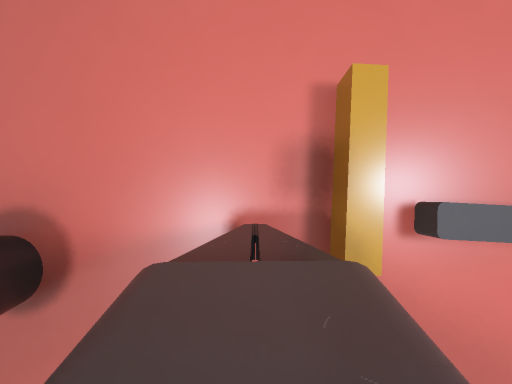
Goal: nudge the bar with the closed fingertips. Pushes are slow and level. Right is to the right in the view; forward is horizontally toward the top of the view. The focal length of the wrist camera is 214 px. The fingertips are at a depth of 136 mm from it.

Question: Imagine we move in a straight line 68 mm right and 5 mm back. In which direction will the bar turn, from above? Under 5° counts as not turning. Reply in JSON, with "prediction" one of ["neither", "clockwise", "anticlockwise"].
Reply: {"prediction": "anticlockwise"}

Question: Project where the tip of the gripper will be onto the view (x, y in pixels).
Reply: [362, 242]

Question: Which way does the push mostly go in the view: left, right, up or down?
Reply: right

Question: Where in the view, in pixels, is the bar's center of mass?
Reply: [356, 170]

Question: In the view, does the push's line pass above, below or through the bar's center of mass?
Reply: Below it
